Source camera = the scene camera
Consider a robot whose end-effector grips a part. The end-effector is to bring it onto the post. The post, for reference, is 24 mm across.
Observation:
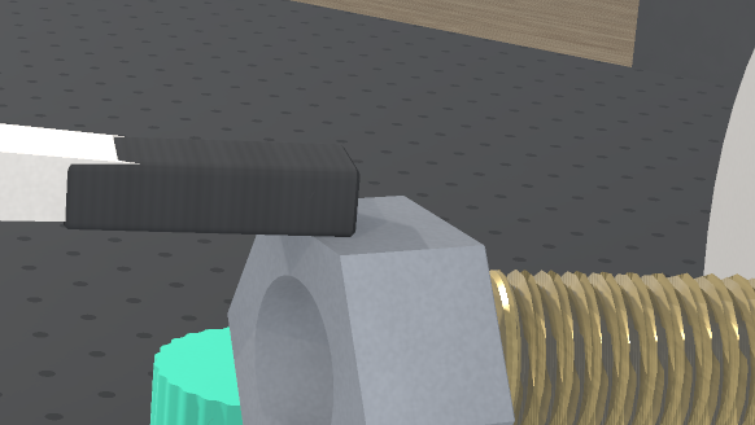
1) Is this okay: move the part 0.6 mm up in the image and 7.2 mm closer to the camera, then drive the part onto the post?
No. That move goes the wrong way. Swing the part's tail end 6 degrees up in the image and 15 degrees farther from the camera, pivoting on its leading end. Move the part 0.6 mm up in the image and 7.2 mm farther from the camera. Then guide it straight on.
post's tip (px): [486, 354]
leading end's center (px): [432, 357]
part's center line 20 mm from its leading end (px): [295, 370]
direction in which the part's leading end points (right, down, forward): [0.92, -0.03, 0.39]
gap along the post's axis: 9.2 mm
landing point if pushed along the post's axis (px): [499, 358]
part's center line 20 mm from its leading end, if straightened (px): [283, 354]
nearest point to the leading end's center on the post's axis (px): [420, 352]
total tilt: 16 degrees
